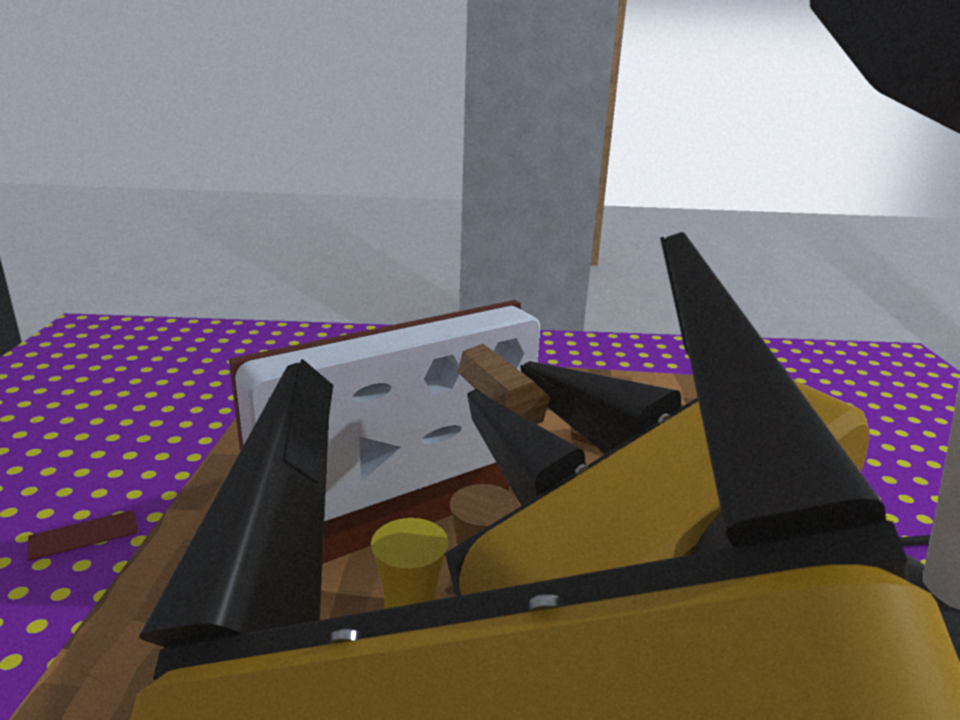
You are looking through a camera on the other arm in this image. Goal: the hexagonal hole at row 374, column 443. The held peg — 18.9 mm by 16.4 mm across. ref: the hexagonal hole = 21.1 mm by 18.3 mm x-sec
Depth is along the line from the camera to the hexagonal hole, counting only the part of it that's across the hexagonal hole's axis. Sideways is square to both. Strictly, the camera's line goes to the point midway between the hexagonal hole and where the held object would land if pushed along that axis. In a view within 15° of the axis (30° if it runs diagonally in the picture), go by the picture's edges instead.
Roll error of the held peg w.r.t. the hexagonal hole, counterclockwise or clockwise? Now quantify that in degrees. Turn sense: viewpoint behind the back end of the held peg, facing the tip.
13° counterclockwise

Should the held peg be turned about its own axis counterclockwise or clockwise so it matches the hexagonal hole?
Clockwise

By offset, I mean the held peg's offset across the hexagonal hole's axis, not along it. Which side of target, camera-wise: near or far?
Near.

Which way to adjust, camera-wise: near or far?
Far.

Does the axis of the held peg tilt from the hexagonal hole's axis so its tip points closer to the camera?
No

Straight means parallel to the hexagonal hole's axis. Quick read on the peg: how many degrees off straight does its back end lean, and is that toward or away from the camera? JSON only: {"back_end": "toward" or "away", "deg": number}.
{"back_end": "toward", "deg": 18}

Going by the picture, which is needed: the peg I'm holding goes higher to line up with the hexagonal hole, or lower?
lower
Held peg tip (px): (477, 364)
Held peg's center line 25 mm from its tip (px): (497, 381)
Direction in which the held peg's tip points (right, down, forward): [-0.31, -0.26, 0.91]
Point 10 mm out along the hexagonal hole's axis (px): (454, 382)
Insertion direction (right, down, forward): [-0.56, -0.37, 0.74]
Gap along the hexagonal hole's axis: 30.7 mm
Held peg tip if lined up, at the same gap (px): (479, 401)
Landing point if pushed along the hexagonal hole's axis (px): (440, 339)
